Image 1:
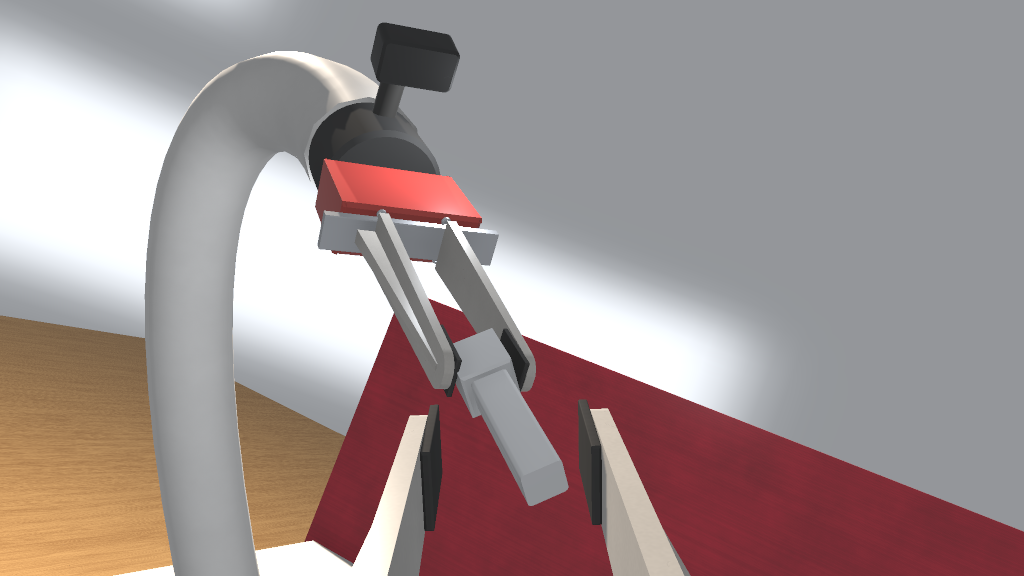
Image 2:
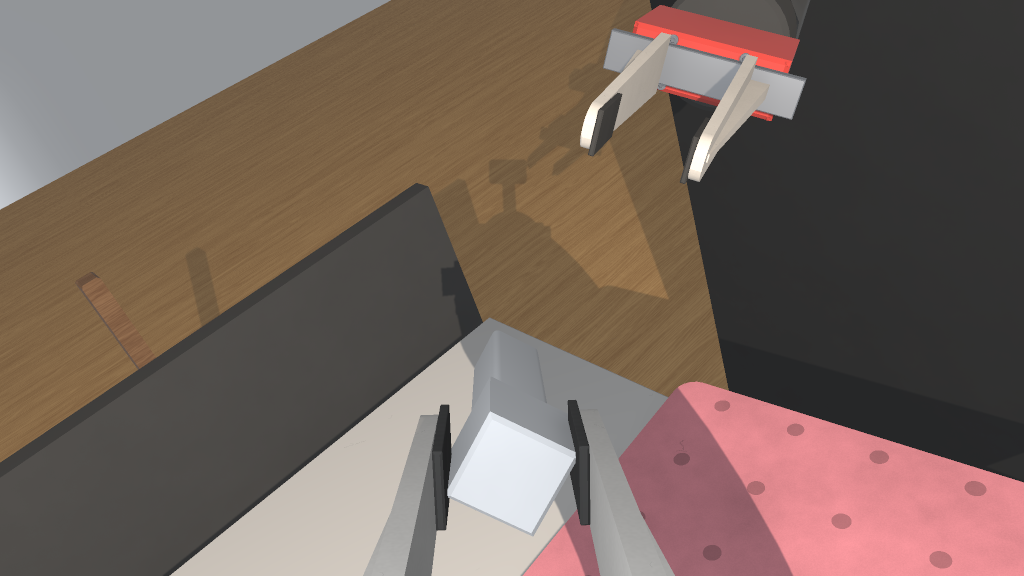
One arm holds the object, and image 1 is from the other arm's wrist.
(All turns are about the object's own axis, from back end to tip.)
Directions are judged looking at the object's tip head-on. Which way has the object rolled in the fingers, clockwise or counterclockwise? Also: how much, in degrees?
Counterclockwise, 29°
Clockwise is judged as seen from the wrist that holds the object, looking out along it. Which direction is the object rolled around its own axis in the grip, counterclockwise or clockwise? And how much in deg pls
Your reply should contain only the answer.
Clockwise, 29°
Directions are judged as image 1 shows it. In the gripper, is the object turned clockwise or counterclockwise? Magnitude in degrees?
Counterclockwise, 29°
